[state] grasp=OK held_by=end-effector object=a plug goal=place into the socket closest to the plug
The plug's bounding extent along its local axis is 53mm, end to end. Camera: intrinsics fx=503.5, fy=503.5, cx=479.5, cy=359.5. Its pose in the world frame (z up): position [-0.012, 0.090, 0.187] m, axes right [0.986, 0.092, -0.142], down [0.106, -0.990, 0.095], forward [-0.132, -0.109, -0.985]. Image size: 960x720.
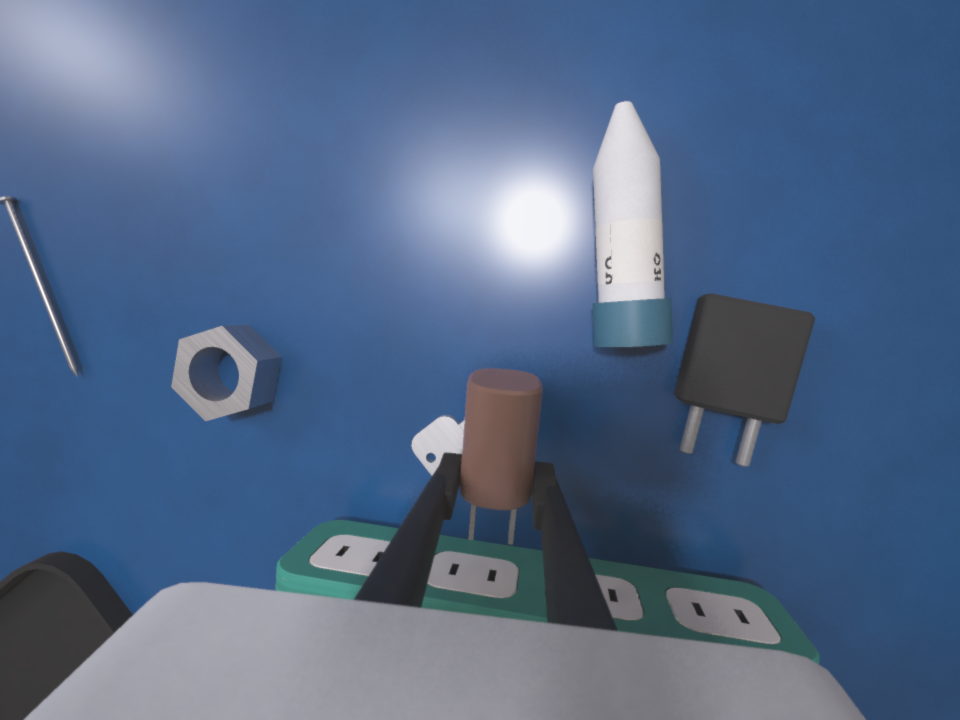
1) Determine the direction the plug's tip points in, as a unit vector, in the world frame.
[0.00, -0.99, -0.11]

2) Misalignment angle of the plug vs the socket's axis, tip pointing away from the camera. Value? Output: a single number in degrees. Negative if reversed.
6

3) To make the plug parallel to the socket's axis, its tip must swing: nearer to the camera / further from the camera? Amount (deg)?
nearer, 6°

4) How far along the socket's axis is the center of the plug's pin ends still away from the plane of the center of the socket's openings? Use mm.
12.8 mm

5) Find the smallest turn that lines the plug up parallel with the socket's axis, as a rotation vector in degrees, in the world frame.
[-6, 0, 0]

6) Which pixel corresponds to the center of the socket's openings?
(472, 572)

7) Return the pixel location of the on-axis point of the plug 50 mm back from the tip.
(504, 389)

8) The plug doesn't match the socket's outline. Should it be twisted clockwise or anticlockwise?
clockwise

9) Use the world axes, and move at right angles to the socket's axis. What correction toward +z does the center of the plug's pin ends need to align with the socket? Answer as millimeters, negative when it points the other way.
0.2

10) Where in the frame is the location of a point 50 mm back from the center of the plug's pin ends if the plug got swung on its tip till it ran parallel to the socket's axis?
(506, 385)

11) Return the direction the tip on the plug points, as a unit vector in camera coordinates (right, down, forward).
[-0.08, 0.97, 0.22]

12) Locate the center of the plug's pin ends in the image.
(491, 537)

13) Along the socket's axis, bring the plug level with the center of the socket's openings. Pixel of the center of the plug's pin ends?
(487, 574)

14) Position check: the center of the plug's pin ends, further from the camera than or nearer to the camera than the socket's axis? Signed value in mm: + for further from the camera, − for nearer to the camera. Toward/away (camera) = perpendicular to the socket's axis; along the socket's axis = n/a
-0.3

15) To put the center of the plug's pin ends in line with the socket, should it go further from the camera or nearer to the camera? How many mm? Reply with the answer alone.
further, 0.3 mm
